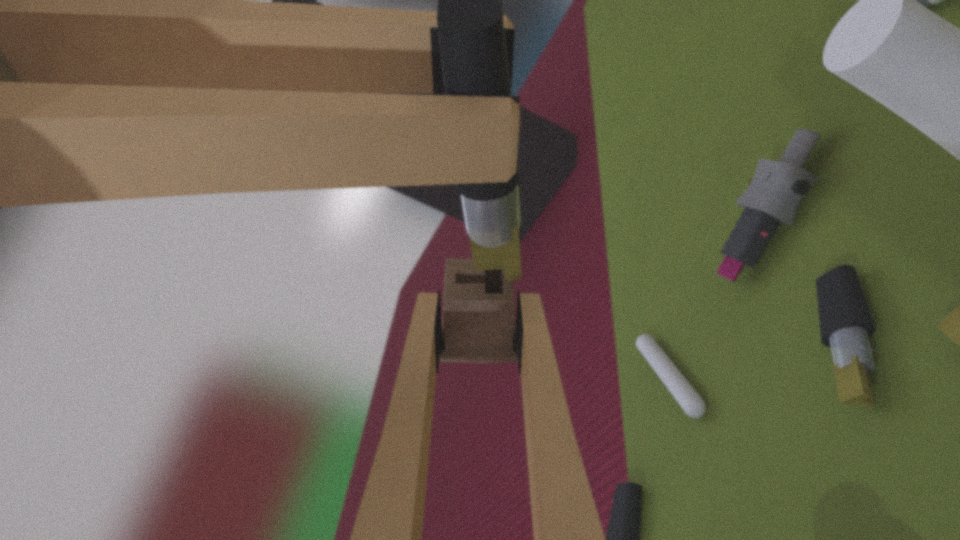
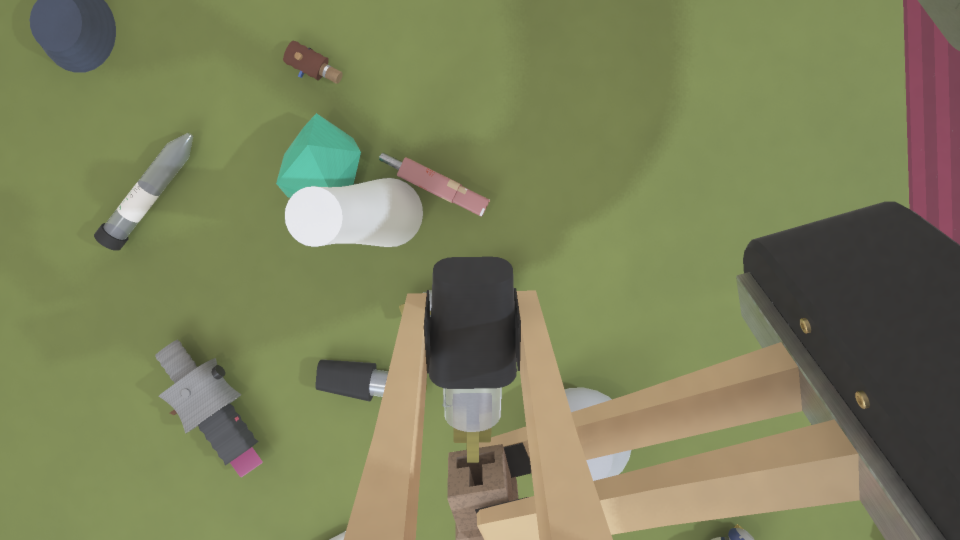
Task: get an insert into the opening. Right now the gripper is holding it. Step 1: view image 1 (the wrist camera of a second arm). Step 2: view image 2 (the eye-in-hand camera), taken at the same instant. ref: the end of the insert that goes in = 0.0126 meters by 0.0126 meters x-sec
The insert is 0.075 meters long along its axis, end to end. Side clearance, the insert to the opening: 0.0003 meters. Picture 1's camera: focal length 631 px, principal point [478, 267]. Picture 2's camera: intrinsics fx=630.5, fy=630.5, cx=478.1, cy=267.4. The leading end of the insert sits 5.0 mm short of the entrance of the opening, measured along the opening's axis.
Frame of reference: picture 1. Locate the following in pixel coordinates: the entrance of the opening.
[478, 278]

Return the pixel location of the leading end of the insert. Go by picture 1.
[497, 264]

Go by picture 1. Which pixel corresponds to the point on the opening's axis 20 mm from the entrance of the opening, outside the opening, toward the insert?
[479, 218]

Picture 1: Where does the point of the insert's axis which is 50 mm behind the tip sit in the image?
[481, 113]

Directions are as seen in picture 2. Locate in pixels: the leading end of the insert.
[472, 447]

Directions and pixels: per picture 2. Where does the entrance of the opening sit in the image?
[475, 469]

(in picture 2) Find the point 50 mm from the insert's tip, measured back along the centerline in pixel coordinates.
[472, 338]

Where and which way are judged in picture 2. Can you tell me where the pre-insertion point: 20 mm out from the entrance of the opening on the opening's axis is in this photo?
[463, 427]

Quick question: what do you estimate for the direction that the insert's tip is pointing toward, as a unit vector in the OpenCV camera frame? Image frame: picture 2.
[-0.01, 0.80, 0.60]

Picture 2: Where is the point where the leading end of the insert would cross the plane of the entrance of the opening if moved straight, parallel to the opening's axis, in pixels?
[475, 457]

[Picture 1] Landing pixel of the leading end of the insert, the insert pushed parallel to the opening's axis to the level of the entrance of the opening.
[497, 278]

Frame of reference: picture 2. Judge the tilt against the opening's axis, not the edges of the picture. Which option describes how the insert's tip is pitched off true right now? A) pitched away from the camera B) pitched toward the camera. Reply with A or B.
A

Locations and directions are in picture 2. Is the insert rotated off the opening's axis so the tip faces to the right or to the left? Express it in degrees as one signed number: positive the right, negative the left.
-10

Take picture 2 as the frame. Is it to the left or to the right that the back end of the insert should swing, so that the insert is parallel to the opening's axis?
Left

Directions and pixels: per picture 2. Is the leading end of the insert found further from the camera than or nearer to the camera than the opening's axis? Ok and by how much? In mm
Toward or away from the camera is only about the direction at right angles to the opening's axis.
Further, 5.0 mm

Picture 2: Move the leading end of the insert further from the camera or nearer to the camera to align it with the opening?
Nearer
